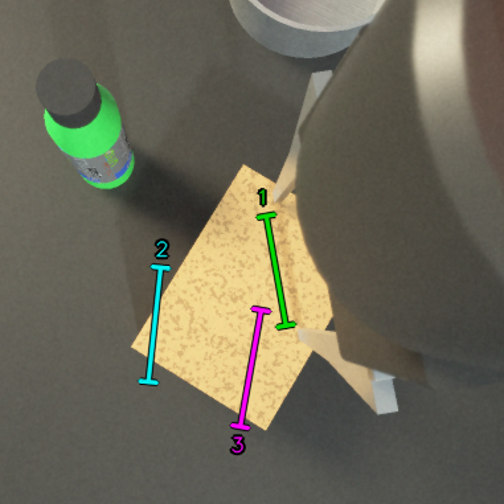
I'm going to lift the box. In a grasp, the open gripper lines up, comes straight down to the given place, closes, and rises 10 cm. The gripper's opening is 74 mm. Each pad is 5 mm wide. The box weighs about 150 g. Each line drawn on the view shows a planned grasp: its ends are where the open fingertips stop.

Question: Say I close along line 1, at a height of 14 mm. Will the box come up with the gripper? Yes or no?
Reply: No
